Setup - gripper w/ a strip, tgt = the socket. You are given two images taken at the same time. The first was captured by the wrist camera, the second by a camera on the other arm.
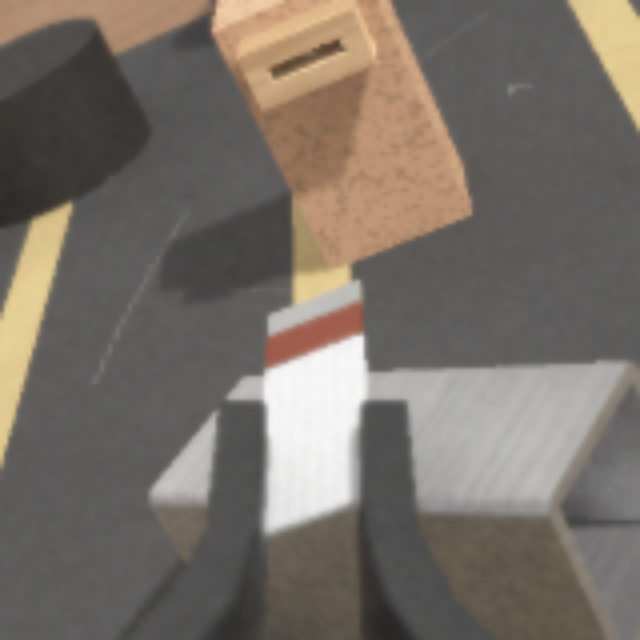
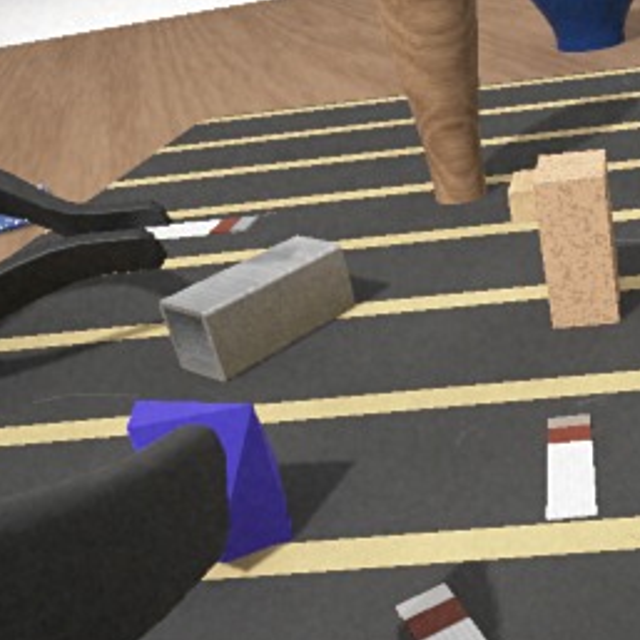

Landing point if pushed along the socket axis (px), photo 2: [512, 197]
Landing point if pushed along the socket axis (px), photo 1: [316, 51]
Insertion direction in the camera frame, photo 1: [0.00, -0.46, 0.89]
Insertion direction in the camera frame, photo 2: [0.99, -0.08, -0.12]
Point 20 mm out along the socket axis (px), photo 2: [437, 204]
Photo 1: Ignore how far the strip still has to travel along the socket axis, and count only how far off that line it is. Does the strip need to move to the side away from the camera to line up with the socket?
Yes
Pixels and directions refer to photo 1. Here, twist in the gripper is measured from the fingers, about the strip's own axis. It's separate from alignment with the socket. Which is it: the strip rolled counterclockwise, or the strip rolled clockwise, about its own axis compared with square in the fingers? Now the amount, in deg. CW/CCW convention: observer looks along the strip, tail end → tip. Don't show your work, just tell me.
Counterclockwise, 24°
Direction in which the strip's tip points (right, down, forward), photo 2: [0.99, -0.08, -0.12]
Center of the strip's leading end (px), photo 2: [251, 223]
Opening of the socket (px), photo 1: [306, 60]
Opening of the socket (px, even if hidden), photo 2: [513, 197]
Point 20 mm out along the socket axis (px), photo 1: [305, 117]
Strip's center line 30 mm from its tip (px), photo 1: [312, 486]
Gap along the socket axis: 69.1 mm
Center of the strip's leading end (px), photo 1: [315, 300]
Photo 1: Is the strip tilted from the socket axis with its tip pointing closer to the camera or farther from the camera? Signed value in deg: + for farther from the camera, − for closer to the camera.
0
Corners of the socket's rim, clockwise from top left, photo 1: [268, 69], [339, 39], [345, 51], [274, 81]
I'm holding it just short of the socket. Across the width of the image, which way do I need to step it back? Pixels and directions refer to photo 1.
To the left.
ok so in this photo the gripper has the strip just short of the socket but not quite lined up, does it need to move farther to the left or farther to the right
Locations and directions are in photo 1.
farther to the left
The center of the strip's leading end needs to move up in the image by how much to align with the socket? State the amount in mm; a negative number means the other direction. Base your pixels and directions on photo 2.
0.0
